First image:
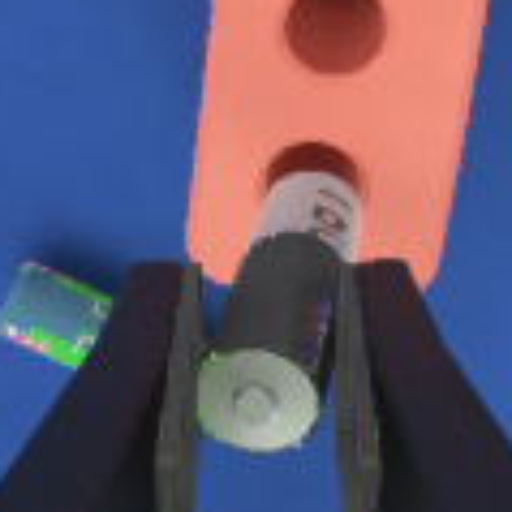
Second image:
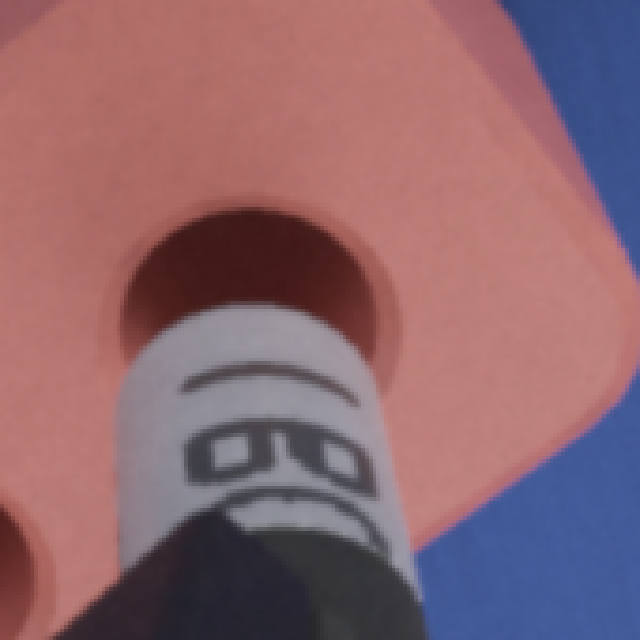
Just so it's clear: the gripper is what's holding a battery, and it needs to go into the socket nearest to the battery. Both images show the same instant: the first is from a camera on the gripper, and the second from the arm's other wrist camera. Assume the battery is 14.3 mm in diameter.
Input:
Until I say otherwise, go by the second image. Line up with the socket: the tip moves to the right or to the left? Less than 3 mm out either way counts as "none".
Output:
none
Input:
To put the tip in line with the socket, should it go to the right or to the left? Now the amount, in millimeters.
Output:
right, 0.7 mm
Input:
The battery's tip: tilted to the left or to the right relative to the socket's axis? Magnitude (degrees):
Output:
0°
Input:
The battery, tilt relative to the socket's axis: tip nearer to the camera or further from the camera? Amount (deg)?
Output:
nearer, 6°
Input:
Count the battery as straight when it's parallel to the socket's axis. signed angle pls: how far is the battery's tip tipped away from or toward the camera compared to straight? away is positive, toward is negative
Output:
-6°
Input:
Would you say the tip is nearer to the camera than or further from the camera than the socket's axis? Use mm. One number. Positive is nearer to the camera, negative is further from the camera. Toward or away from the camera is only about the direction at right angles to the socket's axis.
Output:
-0.3
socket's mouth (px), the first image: (312, 189)
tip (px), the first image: (312, 216)
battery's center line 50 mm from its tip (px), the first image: (256, 401)
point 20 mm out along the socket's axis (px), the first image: (308, 254)
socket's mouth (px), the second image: (250, 337)
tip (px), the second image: (247, 419)
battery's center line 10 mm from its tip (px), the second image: (260, 524)
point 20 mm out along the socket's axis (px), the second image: (270, 498)
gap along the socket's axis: 10.0 mm
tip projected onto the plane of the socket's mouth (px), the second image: (238, 343)
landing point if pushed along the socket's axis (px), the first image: (314, 185)
